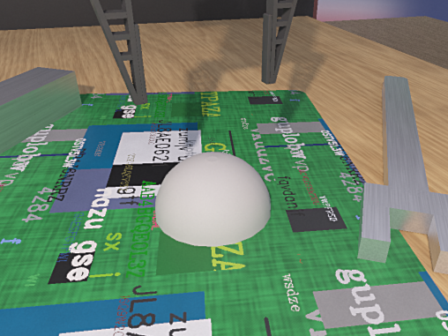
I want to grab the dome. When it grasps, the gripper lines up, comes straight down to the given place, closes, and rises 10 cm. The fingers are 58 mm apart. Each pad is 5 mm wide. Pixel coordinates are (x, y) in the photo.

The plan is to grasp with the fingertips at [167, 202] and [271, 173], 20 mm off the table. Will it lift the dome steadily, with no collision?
No
